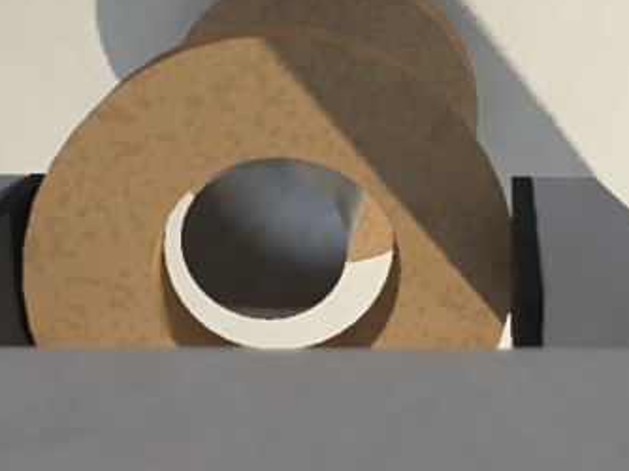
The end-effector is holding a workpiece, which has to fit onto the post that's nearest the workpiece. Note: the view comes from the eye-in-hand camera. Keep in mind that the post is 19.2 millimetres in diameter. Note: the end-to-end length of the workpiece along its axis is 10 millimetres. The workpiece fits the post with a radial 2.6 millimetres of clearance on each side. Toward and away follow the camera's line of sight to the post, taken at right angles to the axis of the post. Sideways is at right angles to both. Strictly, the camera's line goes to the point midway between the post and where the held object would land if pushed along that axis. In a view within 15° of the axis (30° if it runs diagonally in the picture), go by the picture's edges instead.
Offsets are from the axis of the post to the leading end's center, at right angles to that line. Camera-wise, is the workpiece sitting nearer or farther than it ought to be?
nearer
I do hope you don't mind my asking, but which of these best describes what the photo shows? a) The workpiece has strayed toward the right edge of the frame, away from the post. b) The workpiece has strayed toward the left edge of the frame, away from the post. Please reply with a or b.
a
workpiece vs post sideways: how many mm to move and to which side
1.7 mm, left
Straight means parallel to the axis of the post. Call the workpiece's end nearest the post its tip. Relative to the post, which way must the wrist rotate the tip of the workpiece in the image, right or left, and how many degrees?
Right, 5.6 degrees
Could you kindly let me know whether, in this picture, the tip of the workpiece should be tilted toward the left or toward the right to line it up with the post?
The tip should be tilted toward the right.
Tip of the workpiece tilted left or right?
Left
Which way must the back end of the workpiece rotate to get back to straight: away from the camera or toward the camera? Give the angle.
Away from the camera, 9.5°
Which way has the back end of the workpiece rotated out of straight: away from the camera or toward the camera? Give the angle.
Toward the camera, 9.5°
